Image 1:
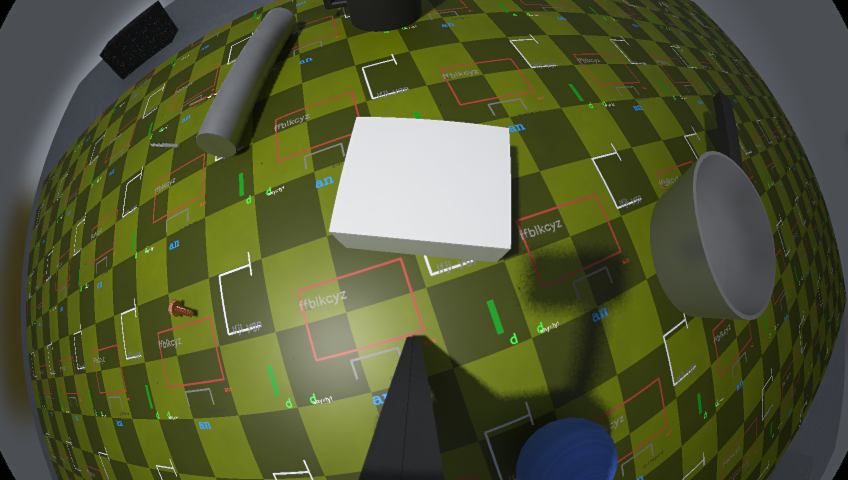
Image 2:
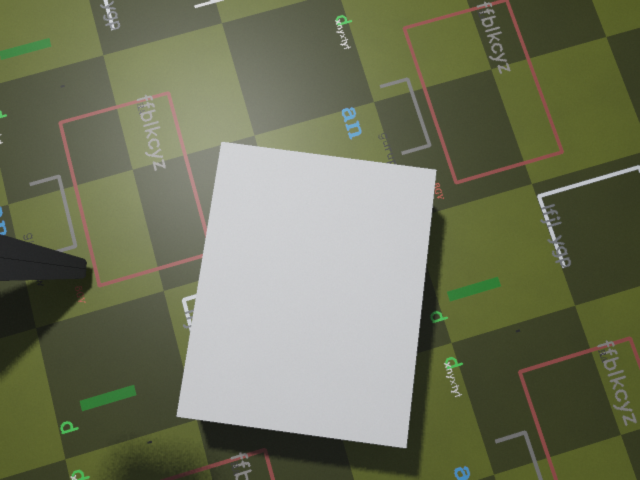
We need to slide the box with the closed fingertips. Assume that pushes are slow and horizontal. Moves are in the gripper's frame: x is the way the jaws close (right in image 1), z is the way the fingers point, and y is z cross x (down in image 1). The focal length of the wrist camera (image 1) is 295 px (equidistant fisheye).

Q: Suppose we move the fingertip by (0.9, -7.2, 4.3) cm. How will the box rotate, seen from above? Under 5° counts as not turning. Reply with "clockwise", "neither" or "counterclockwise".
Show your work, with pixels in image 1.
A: The push goes from (413, 340) to (425, 214).
In image 1, it goes mostly up.
The center of mass is at (426, 186). Projected to the push's height, it's at (426, 195).
The push's line passes through the center of mass.
Pushing up, through the center of mass, slides it with almost no turn.
Answer: neither
